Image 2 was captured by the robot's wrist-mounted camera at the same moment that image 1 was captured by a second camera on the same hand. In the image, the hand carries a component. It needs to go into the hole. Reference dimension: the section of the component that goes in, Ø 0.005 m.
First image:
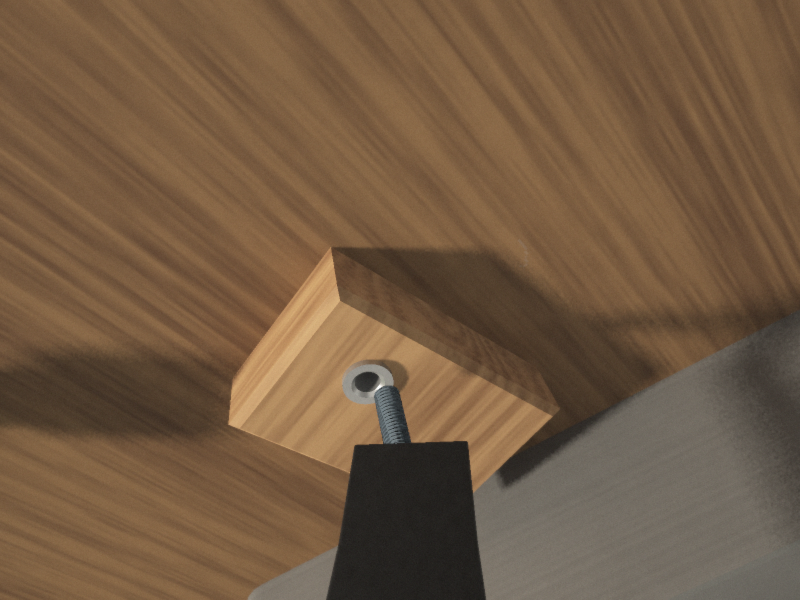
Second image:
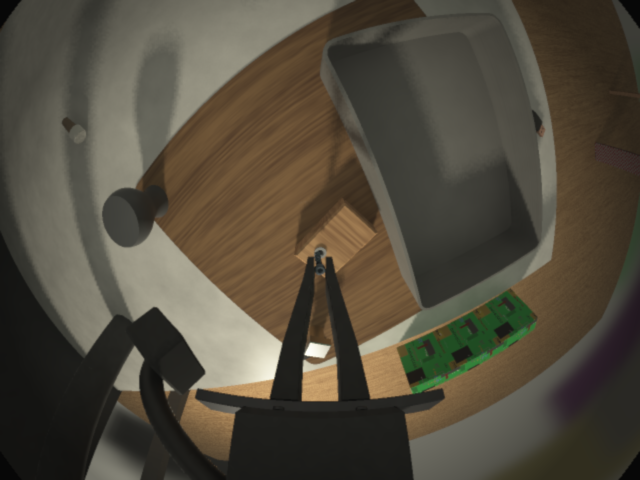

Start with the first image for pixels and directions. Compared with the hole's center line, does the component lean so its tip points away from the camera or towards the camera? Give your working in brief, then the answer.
If it were straight, the component would be seen about 41° from end-on
It's seen about 45° from end-on
Its rear end leans 45 - 41 = 4° away from the camera, so its tip points towards the camera
Final answer: Towards
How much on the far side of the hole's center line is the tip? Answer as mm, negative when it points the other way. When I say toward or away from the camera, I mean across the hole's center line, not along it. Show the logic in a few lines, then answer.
The first image: tip at (386, 394), hole at (368, 384)
The second image: tip at (317, 254), hole at (320, 253)
Let g be the gap along the axis, d the offset away from the first image's camera, and s the offset to the right in the first image
s ≈ 3.1 mm
In the first image it looks 2.4 mm out along the axis: 0.65 g + 0.76 d - 0.01 s = 2.4
In the second image it looks -2.6 mm across the axis (right is positive): 1.0 d + 0.01 s = -2.6
Solving: g = 6.8 mm, d = -2.6 mm
Final answer: -2.6
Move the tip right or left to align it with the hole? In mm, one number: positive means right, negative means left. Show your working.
Tip at (386, 394), hole at (368, 384)
Gap along the axis ≈ 7.0 mm
Pushed straight in, it lands at (381, 371)
Its miss has a component of 15.7 px right
Scale that way ≈ 5.01 px/mm
Offset = 15.7 / 5.01 = 3.1 mm
Final answer: -3.1
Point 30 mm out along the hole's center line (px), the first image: (391, 504)
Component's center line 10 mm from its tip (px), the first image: (395, 433)
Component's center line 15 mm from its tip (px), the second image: (318, 263)
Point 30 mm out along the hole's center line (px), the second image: (321, 272)
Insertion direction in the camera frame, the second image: [-0.04, -0.42, 0.91]
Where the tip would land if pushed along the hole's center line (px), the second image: (316, 250)
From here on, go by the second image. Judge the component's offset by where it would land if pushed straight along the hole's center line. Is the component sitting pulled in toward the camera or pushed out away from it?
Pulled in toward the camera, 3.1 mm.
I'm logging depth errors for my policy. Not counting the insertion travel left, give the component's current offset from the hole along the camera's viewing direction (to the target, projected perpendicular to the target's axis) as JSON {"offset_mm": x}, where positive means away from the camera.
{"offset_mm": -3.1}
